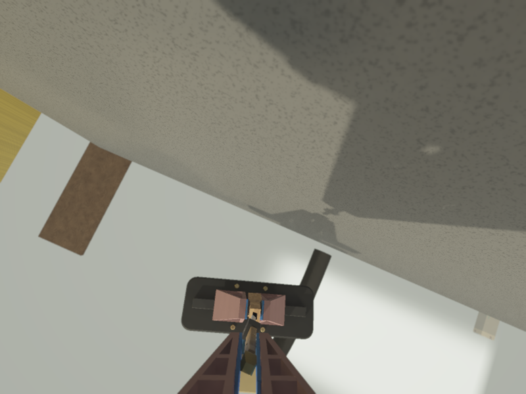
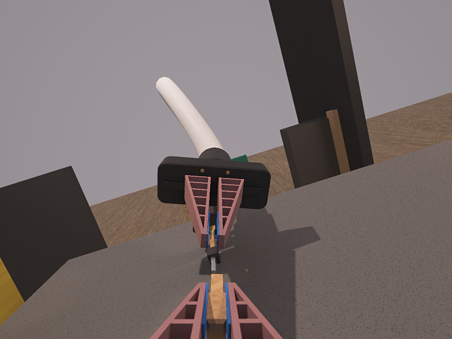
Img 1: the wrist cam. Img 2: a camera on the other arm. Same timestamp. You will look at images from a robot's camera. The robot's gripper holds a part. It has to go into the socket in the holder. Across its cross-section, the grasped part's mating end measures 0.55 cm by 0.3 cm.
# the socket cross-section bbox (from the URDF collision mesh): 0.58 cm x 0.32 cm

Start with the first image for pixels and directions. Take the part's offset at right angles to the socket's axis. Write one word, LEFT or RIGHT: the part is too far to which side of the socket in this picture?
LEFT

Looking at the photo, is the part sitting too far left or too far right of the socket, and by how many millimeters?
Too far left, 1.6 mm

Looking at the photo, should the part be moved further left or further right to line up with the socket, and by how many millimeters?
Further right, 1.6 mm

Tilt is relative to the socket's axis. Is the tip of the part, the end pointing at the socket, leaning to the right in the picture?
Yes

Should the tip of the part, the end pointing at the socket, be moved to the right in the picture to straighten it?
No
